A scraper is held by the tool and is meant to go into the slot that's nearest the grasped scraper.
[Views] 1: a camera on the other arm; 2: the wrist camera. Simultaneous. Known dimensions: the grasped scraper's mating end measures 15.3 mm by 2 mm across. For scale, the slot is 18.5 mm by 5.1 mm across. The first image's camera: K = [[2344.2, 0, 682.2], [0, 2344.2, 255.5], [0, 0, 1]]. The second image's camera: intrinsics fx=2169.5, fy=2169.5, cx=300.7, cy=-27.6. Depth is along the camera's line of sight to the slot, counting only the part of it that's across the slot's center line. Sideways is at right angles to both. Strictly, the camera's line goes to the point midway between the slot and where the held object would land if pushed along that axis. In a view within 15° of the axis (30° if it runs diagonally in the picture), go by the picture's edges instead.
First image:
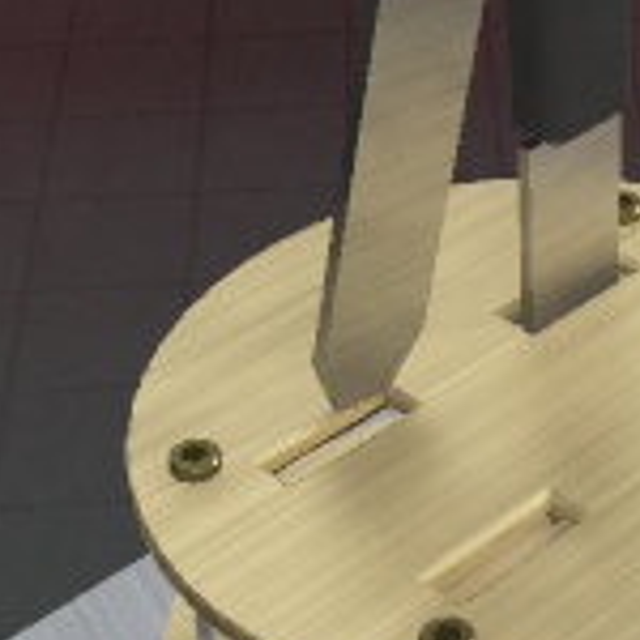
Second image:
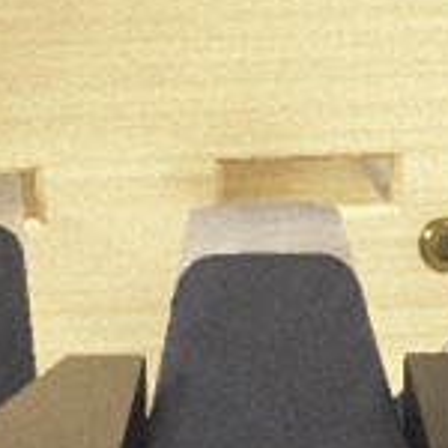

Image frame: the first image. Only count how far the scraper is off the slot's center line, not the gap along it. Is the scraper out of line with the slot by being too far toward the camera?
No
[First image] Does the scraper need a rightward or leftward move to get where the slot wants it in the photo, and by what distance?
Leftward, 2.8 mm
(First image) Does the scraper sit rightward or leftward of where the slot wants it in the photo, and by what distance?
Rightward, 2.8 mm
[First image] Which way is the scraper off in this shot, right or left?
It's off to the right.
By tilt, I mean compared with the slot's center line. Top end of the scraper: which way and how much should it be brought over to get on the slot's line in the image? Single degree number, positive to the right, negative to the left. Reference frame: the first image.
-11°
